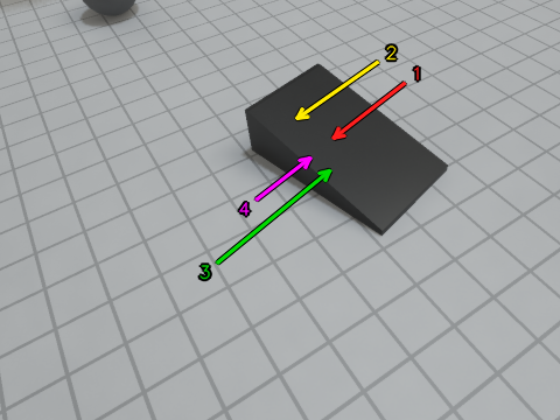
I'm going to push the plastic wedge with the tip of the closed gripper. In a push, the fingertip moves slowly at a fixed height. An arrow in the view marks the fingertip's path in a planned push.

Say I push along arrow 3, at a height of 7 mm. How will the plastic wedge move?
It slides, and turns counterclockwise by about 20° (seen from above).
